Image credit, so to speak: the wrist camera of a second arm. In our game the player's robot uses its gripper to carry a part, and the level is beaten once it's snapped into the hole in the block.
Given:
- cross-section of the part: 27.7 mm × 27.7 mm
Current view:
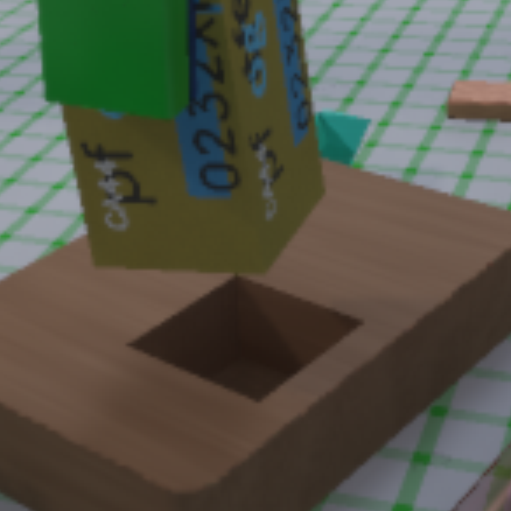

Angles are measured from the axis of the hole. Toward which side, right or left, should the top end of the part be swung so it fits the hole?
right

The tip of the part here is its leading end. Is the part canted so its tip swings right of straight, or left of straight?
Right

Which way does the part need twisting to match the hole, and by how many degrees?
Clockwise, 18.5°

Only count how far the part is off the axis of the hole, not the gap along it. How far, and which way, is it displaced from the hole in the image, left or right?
4.1 mm left

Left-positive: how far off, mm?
4.1 mm

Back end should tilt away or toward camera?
toward

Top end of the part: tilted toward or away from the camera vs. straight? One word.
away

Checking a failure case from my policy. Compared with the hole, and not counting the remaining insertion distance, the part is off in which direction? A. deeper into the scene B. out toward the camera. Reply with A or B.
B

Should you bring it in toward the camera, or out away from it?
Out away from it
